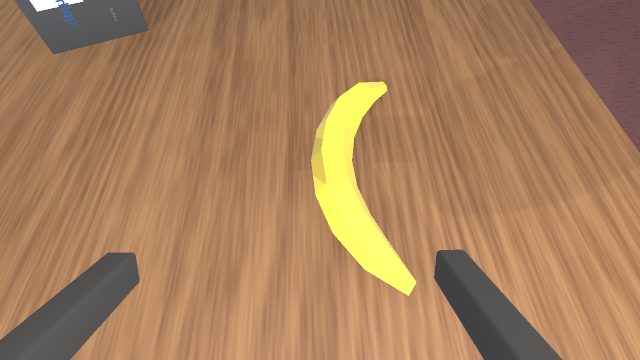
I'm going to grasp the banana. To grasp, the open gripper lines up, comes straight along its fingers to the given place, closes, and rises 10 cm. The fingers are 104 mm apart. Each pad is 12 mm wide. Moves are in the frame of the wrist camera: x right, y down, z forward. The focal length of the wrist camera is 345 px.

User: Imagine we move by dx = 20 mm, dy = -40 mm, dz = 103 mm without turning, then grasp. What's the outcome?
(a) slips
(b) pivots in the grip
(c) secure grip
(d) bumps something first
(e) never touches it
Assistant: c

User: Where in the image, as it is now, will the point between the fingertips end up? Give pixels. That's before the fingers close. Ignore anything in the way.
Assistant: (332, 164)
